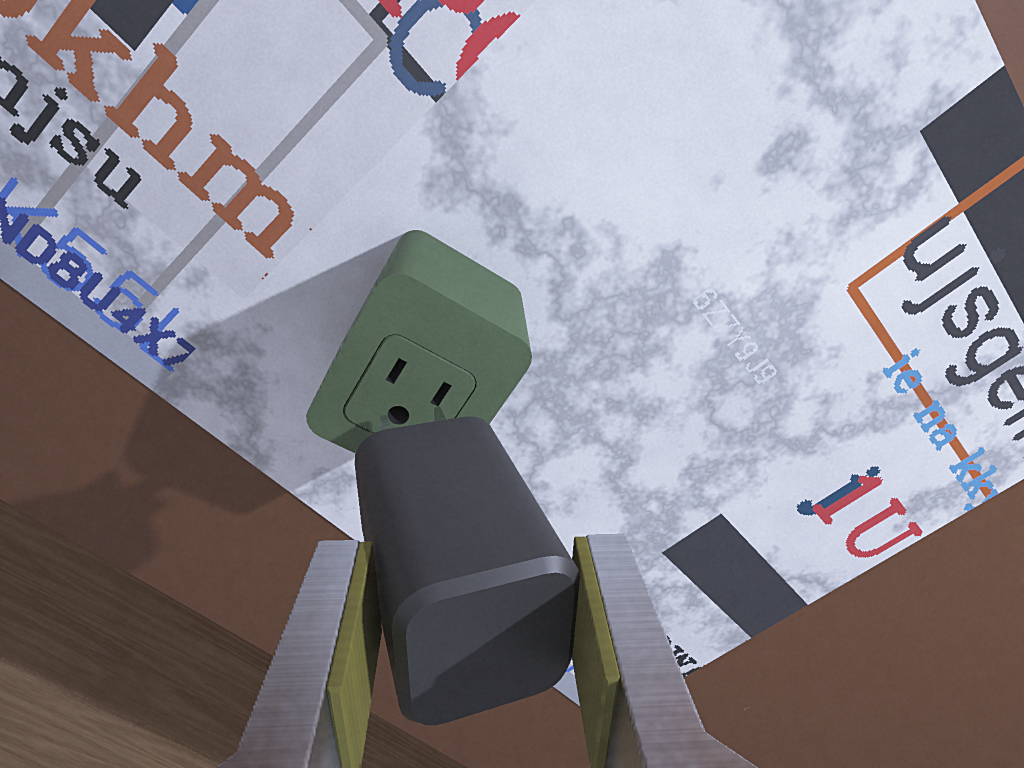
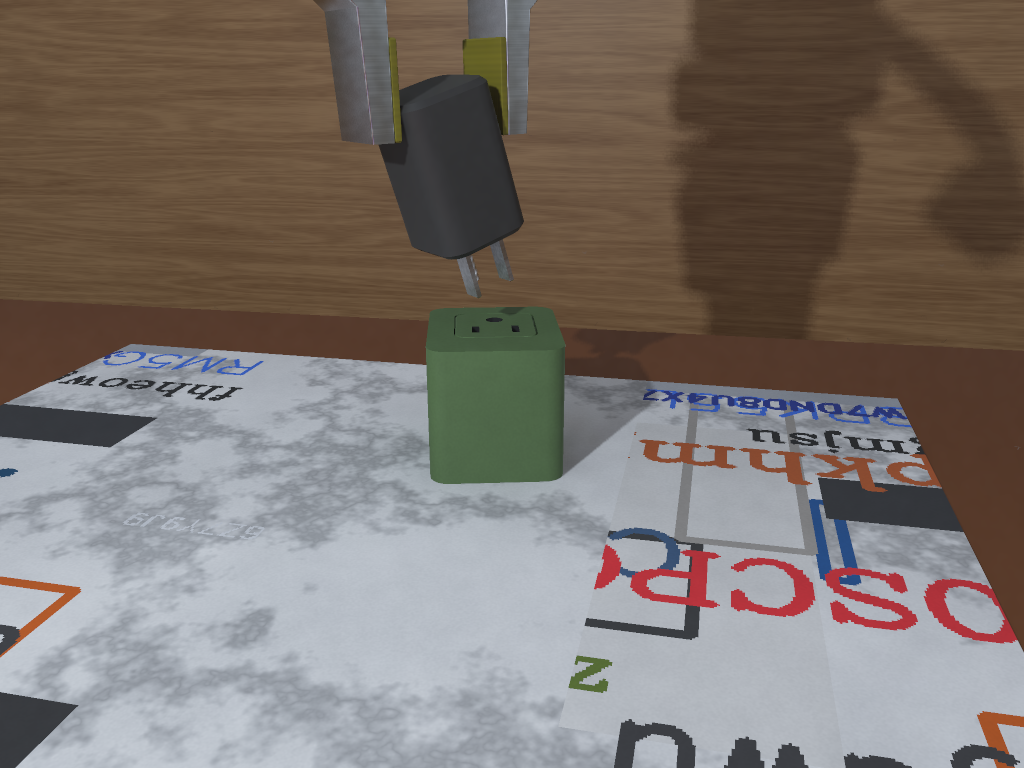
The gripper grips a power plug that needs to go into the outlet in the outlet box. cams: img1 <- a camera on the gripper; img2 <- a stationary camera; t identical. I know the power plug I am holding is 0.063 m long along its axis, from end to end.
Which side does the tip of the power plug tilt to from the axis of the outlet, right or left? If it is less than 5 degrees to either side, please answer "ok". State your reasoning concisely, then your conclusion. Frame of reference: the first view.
Tip at (411, 440)
50 mm back along its center line: (470, 590)
If it were straight, that would be at (381, 600)
The difference has a component of 85.0 px right
At about 5.86 px/mm, that's 85.0 / 5.86 = 14.5 mm
Its rear end leans asin(14.5 / 50) = 17° that way, so its tip points left
Answer: Left
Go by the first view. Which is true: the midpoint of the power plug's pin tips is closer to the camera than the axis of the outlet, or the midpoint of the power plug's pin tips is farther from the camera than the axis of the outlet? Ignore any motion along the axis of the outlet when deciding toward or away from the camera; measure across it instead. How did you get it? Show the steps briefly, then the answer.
The first view: tip at (411, 440), outlet at (409, 398)
The second view: tip at (482, 284), outlet at (495, 324)
Let g be the gap along the axis, d the offset away from the first view's camera, and s the offset to the right in the first view
s ≈ 2.7 mm
In the first view it looks 9.7 mm out along the axis: 0.49 g + 0.87 d - 0.01 s = 9.7
In the second view it looks 12.9 mm out along the axis: 0.96 g + 0.26 d - 0.09 s = 12.9
Solving: g = 12.6 mm, d = 4.1 mm
Answer: Farther
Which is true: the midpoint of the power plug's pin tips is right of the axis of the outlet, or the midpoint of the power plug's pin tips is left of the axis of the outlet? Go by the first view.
Right
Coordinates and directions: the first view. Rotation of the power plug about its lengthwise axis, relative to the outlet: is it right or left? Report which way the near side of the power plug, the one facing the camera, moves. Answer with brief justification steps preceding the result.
Across its tip, its midline runs from (382, 445) to (440, 435)
Matched to the outlet, that would run from (385, 431) to (437, 448)
So it's rolled about 31° left
Answer: Left
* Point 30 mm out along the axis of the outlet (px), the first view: (394, 466)
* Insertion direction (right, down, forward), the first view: [-0.04, -0.45, 0.89]
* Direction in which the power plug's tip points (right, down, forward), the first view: [-0.34, -0.43, 0.84]
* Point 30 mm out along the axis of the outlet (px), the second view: (494, 232)
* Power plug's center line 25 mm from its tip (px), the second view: (460, 212)
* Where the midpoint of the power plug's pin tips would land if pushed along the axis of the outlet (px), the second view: (482, 322)
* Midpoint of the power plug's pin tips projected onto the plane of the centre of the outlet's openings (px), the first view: (416, 413)
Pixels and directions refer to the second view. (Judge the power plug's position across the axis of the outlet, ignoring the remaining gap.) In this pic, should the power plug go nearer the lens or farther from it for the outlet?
Nearer
